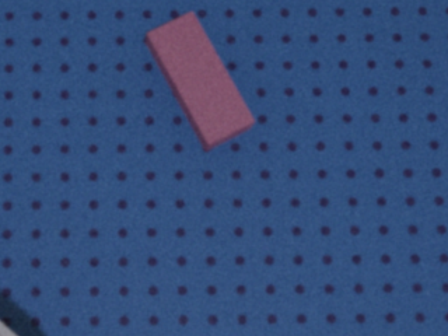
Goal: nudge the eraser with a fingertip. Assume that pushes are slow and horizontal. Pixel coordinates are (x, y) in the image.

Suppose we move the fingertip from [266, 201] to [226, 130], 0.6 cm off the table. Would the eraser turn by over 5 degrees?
No.
